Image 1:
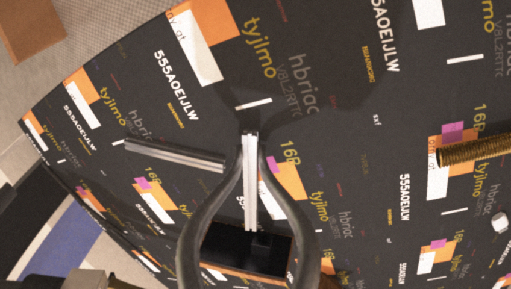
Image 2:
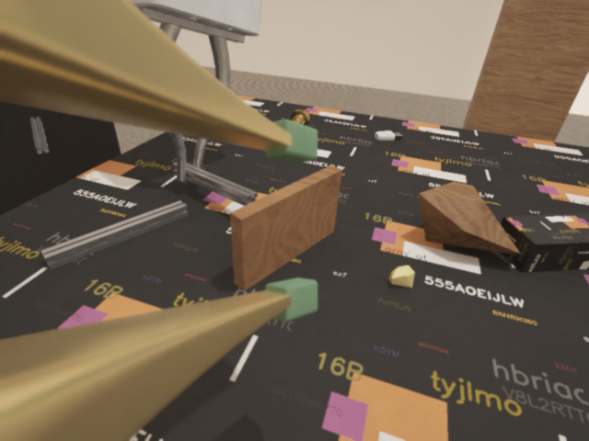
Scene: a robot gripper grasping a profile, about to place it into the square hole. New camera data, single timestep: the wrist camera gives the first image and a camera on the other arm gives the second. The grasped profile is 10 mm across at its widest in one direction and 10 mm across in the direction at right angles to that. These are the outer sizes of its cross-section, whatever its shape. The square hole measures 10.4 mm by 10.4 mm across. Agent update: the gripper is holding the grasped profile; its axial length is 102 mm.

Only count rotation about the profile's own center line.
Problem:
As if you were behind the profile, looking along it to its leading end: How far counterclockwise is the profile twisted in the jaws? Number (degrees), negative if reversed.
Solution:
-9
